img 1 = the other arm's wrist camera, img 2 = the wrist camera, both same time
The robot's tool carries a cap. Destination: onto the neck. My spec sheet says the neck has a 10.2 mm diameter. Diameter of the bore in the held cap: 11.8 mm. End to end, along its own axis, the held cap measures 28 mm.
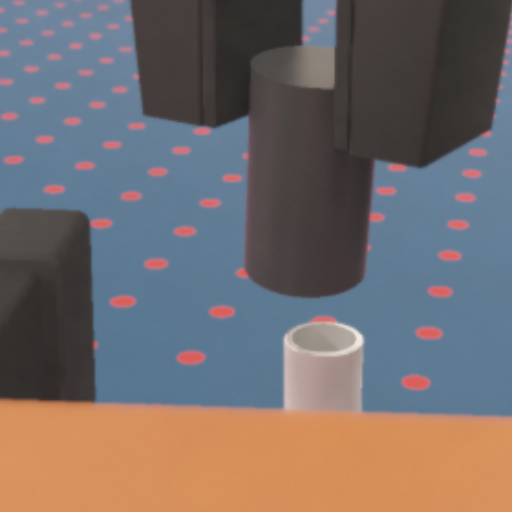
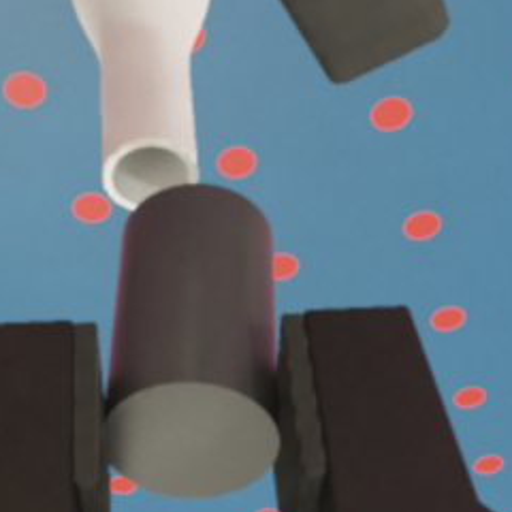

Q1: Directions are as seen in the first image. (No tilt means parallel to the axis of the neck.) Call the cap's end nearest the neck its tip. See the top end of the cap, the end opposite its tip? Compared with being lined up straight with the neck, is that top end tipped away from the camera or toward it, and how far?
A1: Toward the camera, 5 degrees.
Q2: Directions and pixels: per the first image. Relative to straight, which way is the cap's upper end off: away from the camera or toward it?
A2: Its upper end is off toward the camera.
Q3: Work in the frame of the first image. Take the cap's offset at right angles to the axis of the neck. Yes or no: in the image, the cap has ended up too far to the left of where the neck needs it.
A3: Yes
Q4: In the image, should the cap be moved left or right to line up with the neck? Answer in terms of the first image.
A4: Right
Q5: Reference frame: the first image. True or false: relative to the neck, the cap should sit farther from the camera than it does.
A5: False
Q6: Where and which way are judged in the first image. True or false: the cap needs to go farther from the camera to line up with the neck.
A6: False
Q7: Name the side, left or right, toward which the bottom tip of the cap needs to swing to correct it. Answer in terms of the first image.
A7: right
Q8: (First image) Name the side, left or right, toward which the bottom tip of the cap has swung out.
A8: left
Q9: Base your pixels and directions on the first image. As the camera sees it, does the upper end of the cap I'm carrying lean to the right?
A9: Yes
